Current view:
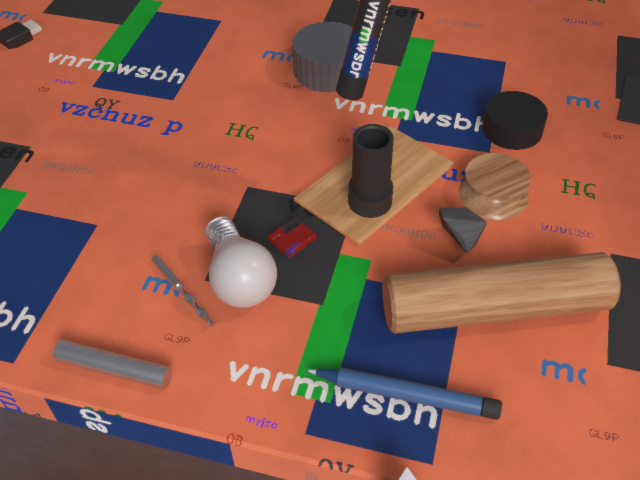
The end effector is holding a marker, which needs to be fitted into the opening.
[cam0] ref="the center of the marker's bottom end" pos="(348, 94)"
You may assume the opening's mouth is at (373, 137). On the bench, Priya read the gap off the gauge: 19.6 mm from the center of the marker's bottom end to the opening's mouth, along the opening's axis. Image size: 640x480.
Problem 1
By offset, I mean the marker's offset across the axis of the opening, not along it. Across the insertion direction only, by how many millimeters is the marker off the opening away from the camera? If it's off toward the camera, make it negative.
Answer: +13.8 mm
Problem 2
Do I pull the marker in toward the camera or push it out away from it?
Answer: Pull it in toward the camera, 13.8 mm.
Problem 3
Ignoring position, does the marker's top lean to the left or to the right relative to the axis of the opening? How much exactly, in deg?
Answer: right, 13°
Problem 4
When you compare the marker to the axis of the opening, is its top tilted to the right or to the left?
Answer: right
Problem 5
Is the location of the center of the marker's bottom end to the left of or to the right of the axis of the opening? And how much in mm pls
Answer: left, 14.6 mm
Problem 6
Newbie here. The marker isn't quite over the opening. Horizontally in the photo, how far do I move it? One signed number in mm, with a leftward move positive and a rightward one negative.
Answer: -14.6 mm
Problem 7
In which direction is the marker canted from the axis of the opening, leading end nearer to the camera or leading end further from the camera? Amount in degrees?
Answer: nearer, 13°
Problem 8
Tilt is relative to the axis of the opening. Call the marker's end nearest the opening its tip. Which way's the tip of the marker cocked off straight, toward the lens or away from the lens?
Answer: Toward
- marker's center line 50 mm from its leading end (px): (372, 10)
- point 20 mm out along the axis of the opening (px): (374, 110)
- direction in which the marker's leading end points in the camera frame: [-0.23, 0.77, 0.59]
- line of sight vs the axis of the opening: 48°
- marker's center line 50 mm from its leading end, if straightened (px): (350, 17)
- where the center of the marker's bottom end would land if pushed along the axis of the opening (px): (348, 120)
